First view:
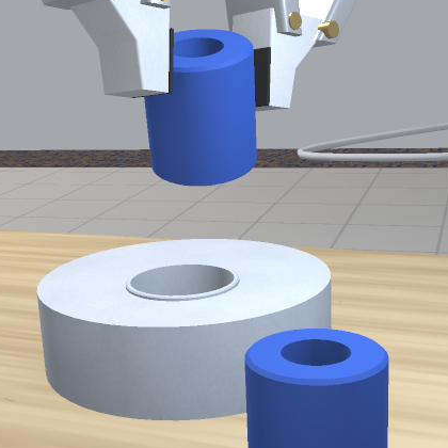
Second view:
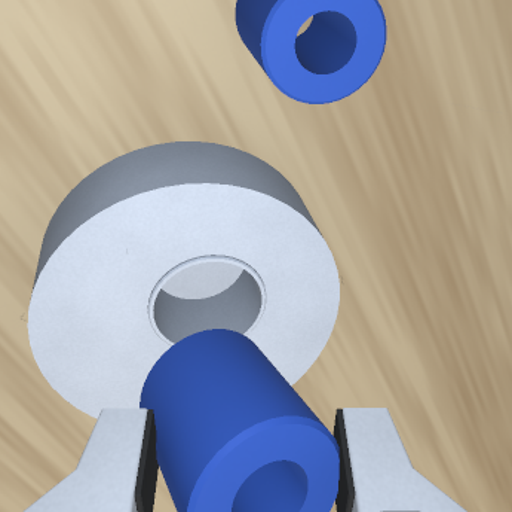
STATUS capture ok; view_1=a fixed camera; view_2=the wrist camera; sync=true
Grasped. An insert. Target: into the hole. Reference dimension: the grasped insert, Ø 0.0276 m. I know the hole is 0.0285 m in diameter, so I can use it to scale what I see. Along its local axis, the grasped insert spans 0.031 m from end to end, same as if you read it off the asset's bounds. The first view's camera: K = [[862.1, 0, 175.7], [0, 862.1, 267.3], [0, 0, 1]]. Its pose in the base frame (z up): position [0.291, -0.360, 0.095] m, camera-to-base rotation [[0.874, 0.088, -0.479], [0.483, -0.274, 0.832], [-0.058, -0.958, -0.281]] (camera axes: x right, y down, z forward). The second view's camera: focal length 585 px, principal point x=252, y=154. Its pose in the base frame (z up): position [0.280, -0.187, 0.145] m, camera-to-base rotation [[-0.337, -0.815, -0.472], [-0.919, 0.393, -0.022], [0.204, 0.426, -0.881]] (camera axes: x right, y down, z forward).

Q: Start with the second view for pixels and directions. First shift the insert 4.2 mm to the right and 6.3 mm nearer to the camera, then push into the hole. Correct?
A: No. That move goes the wrong way. Tilt the insert's rear end 14 degrees to the left and 11 degrees further from the camera, pivoting on its leading end. Shift the insert 4.2 mm to the right and 6.3 mm further from the camera. Then slide it straight in.
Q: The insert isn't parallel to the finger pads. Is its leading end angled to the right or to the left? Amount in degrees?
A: 23 degrees left
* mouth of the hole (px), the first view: x=182, y=279
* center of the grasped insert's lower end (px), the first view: x=203, y=160
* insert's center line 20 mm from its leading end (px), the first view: x=198, y=88
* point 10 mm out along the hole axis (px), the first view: x=180, y=243
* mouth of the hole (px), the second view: x=208, y=307
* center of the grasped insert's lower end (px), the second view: x=206, y=391
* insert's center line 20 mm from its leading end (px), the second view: x=244, y=455
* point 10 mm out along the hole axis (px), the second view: x=214, y=334
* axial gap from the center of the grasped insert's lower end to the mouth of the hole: 32.4 mm
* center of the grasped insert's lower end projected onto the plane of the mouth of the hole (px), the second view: x=188, y=291
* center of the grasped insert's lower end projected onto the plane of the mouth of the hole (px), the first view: x=209, y=279
